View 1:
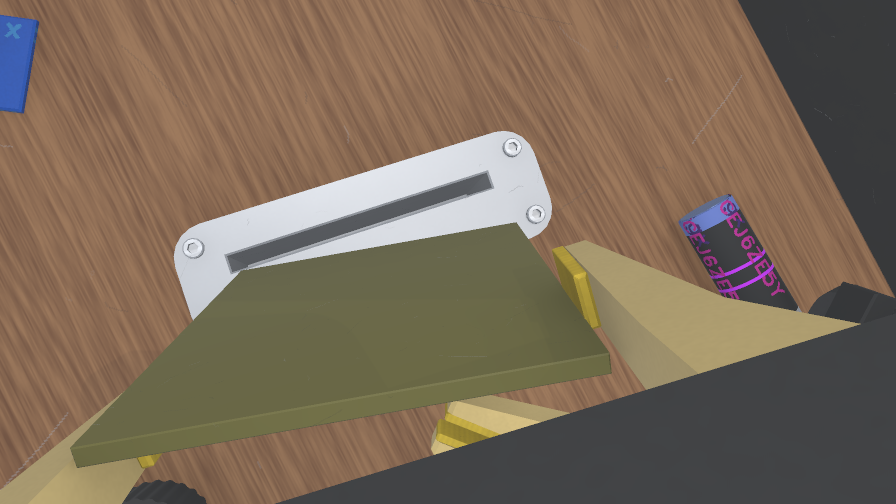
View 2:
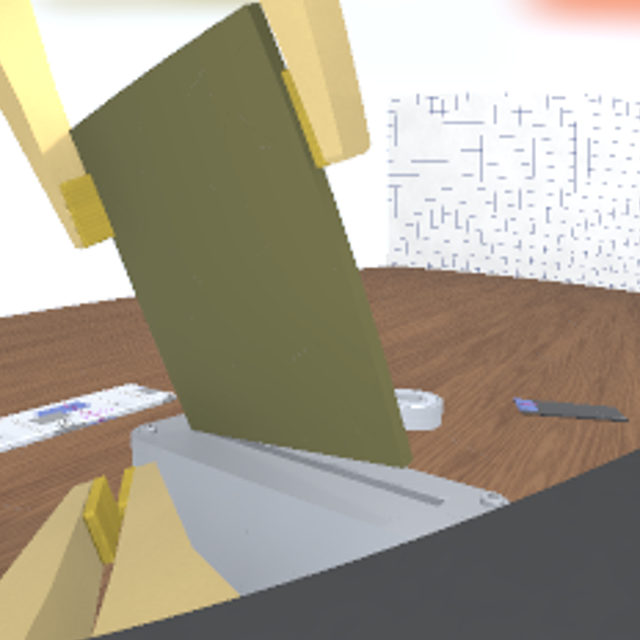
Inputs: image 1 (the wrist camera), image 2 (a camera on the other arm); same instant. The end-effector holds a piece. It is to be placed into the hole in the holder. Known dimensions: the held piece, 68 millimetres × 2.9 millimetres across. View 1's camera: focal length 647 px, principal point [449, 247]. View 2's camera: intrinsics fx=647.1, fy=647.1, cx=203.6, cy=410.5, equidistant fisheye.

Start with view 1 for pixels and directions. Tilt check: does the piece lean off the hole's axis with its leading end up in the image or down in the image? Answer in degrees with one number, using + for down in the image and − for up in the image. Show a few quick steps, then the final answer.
Leading end at [380, 251]
50 mm back along its center line: [362, 324]
If it were straight, that would be at [391, 224]
The difference has a component of 99.8 px down in the image
At about 5.92 px/mm, that's 99.8 / 5.92 = 16.9 mm
Its back end leans asin(16.9 / 50) = 20° that way, so its leading end points up in the image
Final answer: -20

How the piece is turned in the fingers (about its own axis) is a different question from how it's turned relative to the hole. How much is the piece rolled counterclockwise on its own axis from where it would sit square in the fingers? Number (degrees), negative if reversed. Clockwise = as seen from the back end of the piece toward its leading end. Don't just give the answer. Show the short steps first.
Across its leading end, its midline runs from [243, 275] to [516, 227]
Square in the fingers, that would run from [249, 293] to [512, 209]
So it's rolled about 8° clockwise
Final answer: -8

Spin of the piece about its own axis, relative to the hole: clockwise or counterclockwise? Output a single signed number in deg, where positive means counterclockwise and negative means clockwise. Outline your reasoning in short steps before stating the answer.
Across its leading end, its midline runs from [243, 275] to [516, 227]
Matched to the hole, that would run from [249, 293] to [512, 209]
So it's rolled about 8° clockwise
Final answer: -8

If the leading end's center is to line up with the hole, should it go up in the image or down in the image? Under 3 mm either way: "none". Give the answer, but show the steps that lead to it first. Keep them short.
Leading end at [380, 251], hole at [364, 220]
Gap along the axis ≈ 6.5 mm
Pushed straight in, it lands at [379, 254]
Its miss has a component of 33.6 px down in the image
Scale that way ≈ 3.9 px/mm
Offset = 33.6 / 3.9 = 8.6 mm
Final answer: Up
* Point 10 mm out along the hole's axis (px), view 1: [364, 214]
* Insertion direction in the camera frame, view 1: [-0.15, 0.10, 0.98]
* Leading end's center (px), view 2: [283, 443]
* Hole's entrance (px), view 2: [305, 459]
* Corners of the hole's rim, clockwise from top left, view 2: [195, 428], [206, 425], [446, 498], [437, 505]
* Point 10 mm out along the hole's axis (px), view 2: [307, 417]
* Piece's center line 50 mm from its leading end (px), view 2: [199, 218]
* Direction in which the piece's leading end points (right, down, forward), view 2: [0.35, 0.88, 0.32]
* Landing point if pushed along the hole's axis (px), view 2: [282, 471]
